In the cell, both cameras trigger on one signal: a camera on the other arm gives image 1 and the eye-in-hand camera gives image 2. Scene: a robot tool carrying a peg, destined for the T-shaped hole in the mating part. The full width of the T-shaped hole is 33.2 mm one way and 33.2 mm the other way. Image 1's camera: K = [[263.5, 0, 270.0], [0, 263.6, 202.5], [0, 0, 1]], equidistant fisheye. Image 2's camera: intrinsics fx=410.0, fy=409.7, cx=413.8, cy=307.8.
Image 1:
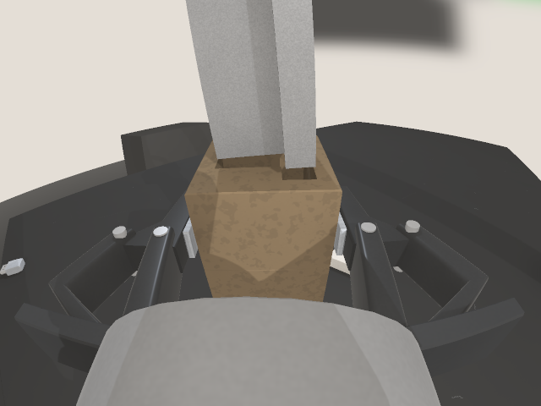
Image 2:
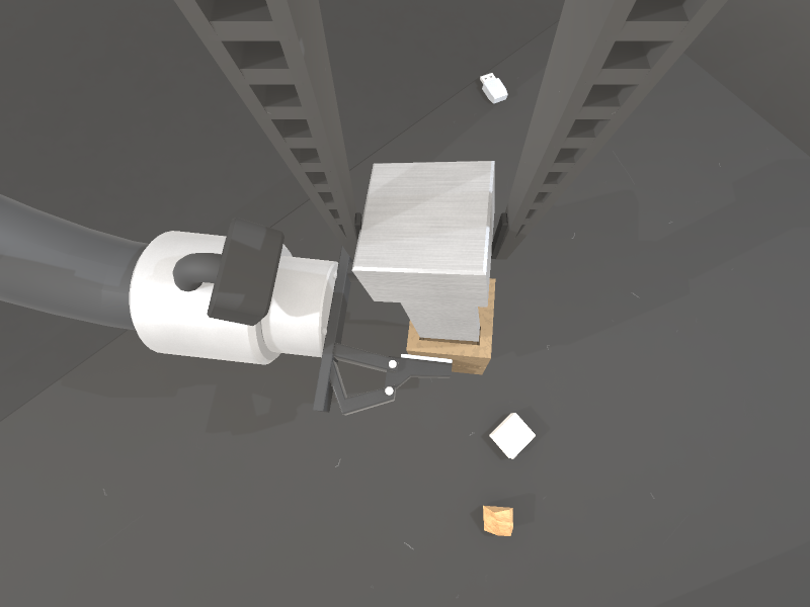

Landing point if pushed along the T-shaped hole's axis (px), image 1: [264, 157]
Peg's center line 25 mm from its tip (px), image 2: [446, 294]
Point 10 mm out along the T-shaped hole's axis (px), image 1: [262, 131]
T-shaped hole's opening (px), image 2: [451, 313]
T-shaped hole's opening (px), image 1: [263, 157]
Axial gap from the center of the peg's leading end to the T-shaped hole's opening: 4.7 mm
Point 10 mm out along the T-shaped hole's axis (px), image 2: [451, 308]

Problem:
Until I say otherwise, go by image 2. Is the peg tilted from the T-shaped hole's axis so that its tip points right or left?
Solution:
Right

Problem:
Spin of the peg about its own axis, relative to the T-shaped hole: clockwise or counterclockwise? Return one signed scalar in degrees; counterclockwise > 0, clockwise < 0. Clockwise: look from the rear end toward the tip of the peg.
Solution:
-1
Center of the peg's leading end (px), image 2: [451, 311]
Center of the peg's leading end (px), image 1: [264, 145]
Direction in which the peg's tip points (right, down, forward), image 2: [0.18, 0.36, 0.91]
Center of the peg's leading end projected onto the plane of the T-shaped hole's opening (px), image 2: [451, 314]
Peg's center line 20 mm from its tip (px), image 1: [258, 90]

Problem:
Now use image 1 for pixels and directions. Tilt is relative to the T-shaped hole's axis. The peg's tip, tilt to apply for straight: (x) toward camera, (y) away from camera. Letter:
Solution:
x
